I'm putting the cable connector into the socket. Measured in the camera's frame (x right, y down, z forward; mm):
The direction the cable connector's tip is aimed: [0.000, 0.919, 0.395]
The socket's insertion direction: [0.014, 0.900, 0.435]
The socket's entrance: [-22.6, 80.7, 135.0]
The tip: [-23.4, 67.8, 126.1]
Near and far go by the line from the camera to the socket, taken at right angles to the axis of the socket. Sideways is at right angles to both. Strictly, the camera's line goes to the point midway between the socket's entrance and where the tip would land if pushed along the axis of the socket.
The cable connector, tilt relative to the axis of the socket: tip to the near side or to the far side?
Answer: near side

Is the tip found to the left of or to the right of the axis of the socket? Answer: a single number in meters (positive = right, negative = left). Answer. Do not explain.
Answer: -0.0012

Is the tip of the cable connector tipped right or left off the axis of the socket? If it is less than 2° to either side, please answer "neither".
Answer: neither
